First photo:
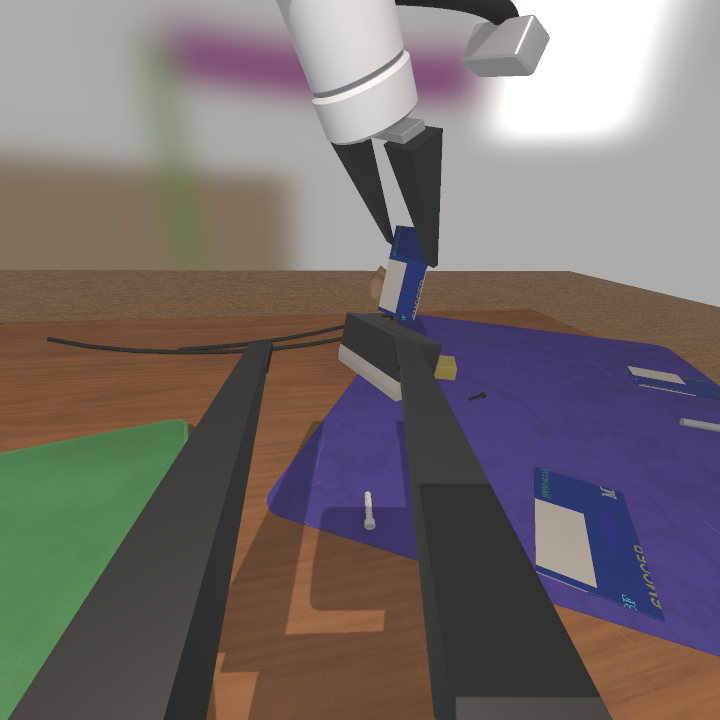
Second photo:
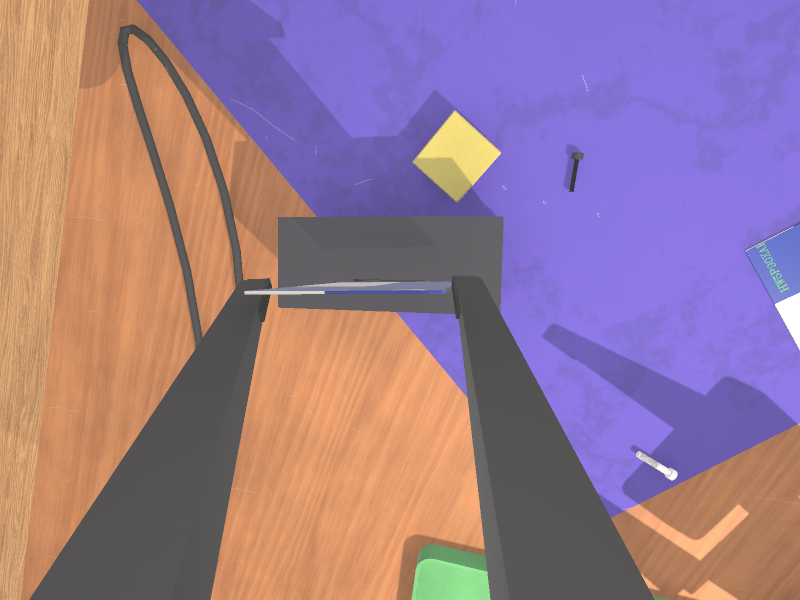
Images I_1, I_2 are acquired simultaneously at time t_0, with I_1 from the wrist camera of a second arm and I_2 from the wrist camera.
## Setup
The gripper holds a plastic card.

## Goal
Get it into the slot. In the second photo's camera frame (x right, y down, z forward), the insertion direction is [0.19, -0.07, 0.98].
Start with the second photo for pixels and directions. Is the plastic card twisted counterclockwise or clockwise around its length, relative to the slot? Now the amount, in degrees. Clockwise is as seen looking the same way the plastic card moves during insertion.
counterclockwise, 2 degrees
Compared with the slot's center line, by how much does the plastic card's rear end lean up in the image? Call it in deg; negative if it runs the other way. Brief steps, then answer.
Leading end at [401, 282]
50 mm back along its center line: [373, 287]
If it were straight, that would be at [373, 287]
The difference has a component of 0.0 px up in the image
At about 2.97 px/mm, that's 0.0 / 2.97 = 0.0 mm
Its rear end leans asin(0.0 / 50) = 0° that way
So: 0
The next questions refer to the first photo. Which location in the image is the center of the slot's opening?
[392, 330]
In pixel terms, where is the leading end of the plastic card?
[394, 317]
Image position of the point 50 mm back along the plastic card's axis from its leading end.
[406, 266]
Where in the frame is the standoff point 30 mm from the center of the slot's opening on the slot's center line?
[398, 301]
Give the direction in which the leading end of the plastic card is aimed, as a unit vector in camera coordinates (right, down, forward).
[-0.20, 0.93, 0.30]
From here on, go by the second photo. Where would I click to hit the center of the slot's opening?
[408, 281]
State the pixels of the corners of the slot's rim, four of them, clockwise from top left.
[355, 279], [464, 281], [464, 284], [355, 281]
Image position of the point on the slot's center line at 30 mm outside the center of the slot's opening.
[396, 283]
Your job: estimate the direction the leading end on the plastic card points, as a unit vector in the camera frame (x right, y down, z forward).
[0.19, -0.07, 0.98]
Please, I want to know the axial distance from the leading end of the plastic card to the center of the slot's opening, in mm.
13.6 mm
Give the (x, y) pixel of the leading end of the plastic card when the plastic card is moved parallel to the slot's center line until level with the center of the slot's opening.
[406, 282]
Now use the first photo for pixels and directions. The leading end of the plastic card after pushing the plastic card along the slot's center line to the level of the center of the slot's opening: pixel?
[391, 329]
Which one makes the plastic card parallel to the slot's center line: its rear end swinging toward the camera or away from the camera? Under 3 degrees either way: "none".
none
